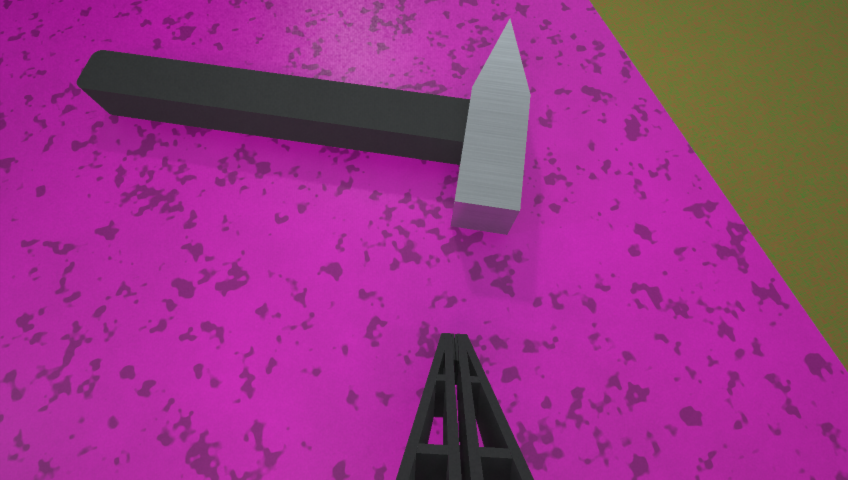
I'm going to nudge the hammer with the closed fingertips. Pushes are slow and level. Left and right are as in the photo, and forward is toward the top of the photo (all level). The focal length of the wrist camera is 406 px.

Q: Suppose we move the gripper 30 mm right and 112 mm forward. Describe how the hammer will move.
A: It slides, and turns counterclockwise by about 35° (seen from above).

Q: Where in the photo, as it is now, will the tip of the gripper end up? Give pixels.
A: (512, 94)

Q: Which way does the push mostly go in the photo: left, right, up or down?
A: up

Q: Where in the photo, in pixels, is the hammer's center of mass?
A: (468, 135)

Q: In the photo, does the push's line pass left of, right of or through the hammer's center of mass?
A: Right of it
